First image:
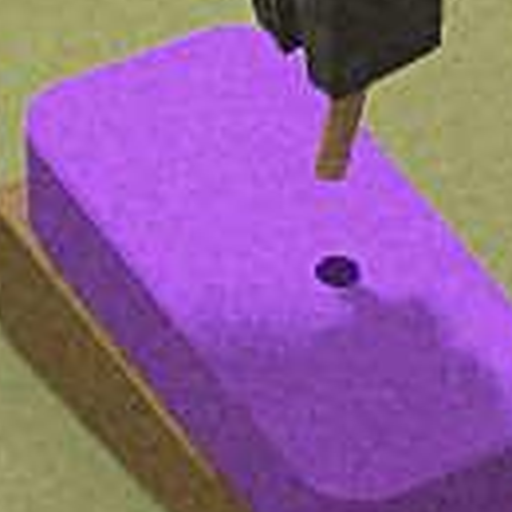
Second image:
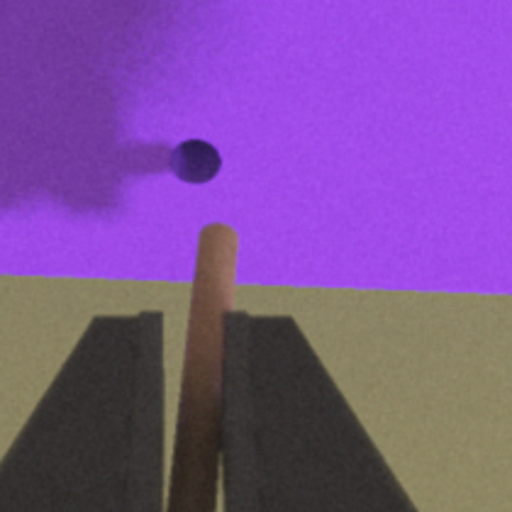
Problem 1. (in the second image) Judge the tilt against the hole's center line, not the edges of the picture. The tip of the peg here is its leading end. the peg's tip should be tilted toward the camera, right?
no
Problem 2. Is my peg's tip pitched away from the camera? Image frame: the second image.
No.
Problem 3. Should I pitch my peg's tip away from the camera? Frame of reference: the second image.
Yes.
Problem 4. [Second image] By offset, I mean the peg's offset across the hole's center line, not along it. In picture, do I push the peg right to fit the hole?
No
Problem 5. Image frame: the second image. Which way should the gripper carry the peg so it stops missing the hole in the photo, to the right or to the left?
It should carry it to the left.
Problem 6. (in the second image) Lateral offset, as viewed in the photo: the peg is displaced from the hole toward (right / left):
Right
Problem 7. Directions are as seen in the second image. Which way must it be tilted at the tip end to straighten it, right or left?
left
